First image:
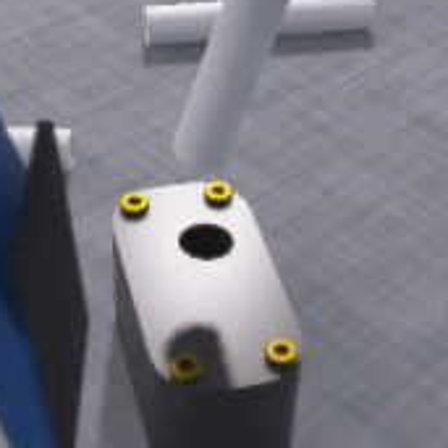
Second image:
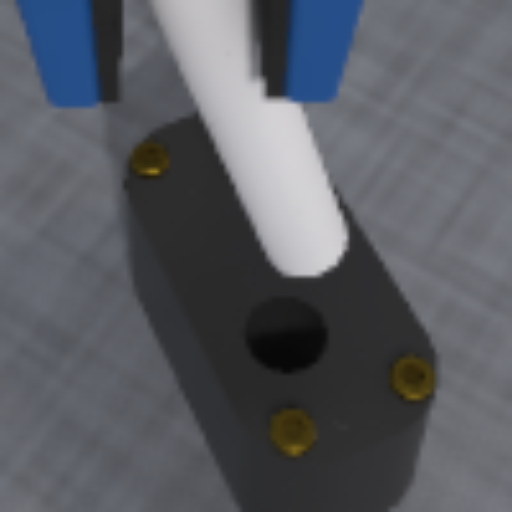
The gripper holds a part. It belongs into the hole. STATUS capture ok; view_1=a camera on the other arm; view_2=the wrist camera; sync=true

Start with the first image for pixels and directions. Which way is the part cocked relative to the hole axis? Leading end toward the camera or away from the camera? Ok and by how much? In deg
away, 1 degree
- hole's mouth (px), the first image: (206, 241)
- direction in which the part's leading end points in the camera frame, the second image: [0.28, 0.64, 0.71]
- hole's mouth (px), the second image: (285, 334)
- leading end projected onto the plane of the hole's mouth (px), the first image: (196, 243)
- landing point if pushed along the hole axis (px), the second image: (297, 326)
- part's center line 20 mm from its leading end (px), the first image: (232, 65)
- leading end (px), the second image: (305, 239)
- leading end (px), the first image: (200, 153)
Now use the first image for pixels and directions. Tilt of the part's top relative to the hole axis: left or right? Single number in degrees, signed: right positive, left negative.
15
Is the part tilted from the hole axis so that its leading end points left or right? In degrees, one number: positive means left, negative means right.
15
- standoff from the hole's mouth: 22 mm
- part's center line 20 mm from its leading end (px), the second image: (269, 153)
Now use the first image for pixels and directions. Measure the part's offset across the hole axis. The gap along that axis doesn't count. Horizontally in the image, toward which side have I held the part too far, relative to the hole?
The left.
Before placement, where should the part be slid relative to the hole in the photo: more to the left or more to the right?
It should be slid more to the right.
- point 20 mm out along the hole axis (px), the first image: (209, 160)
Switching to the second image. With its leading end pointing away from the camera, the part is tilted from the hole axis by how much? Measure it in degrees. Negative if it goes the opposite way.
3
